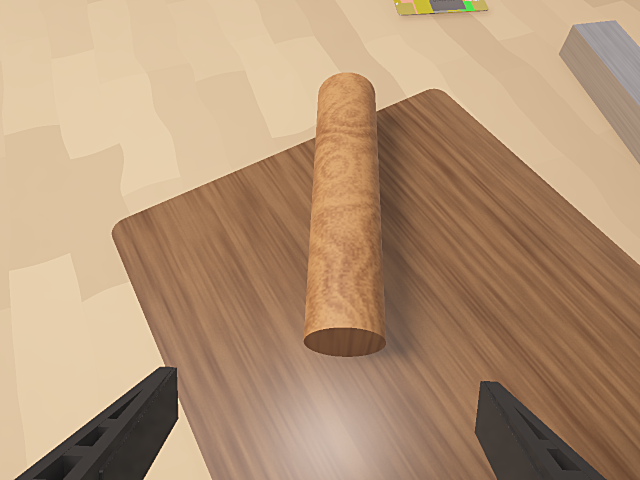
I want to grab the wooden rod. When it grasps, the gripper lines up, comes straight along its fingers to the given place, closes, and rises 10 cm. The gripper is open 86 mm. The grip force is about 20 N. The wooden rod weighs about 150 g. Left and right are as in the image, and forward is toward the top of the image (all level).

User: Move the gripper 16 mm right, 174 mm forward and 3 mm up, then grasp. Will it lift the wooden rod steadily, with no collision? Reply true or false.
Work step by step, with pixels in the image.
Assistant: Open fingertips: (269, 30) and (445, 34)
Their height above the table: 110 mm
Way in: clear.
Between the pads: nothing. They close 88 mm to the side of it.
Answer: false

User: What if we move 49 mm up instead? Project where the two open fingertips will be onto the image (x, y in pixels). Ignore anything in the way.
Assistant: (113, 327) and (549, 346)

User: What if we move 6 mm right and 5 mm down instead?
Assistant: (203, 397) and (493, 411)

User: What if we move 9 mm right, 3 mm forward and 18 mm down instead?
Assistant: (220, 397) and (486, 410)
